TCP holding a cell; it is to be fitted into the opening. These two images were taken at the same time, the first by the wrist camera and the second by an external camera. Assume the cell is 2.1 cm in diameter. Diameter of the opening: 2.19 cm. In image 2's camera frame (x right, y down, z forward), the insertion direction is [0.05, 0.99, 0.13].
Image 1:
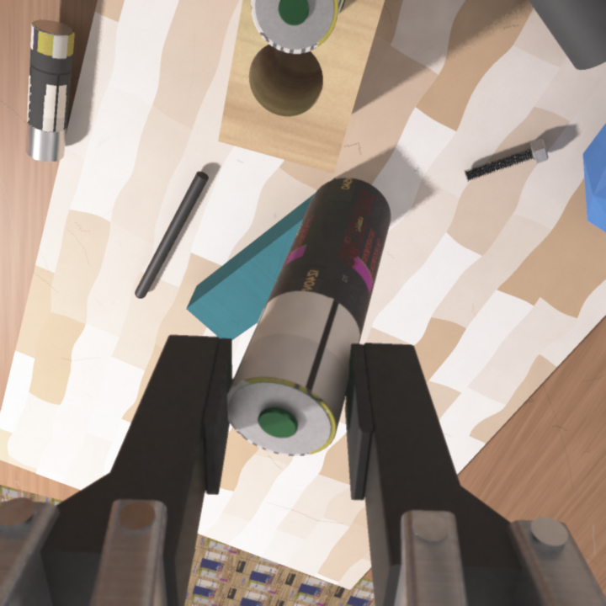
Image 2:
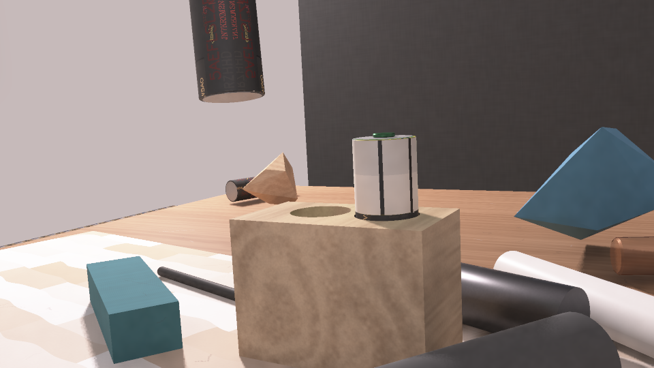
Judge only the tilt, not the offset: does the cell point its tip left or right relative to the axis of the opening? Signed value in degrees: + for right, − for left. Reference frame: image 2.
2.2
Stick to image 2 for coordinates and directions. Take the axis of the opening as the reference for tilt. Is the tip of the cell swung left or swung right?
It's swung right.
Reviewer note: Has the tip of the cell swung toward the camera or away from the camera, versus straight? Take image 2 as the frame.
The tip has swung 8.0° toward the camera.
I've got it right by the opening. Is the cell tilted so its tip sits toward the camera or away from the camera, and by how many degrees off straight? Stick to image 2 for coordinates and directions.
Tip toward the camera, 8.0°
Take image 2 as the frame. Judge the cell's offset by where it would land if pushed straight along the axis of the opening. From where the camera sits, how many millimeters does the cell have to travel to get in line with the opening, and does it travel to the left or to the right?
27.3 mm, to the right
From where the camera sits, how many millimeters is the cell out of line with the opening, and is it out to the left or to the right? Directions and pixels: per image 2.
27.3 mm, to the left
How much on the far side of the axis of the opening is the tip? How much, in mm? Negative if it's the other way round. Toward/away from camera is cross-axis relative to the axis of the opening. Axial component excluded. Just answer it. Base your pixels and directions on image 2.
-13.6
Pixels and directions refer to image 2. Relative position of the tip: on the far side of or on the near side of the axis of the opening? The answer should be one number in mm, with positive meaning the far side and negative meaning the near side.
-13.6
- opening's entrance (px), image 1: (285,79)
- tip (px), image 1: (350,213)
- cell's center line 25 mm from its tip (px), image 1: (330,271)
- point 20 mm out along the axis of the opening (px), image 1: (275,102)
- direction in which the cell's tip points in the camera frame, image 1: [0.23, -0.63, 0.74]
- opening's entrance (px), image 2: (320,211)
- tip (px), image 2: (232,97)
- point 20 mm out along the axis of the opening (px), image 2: (317,155)
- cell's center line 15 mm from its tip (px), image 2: (227,51)
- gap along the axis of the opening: 41.0 mm
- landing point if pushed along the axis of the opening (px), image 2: (241,223)
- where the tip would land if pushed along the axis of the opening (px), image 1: (358,151)
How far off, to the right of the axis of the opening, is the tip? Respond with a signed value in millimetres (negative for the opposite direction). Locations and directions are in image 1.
26.6
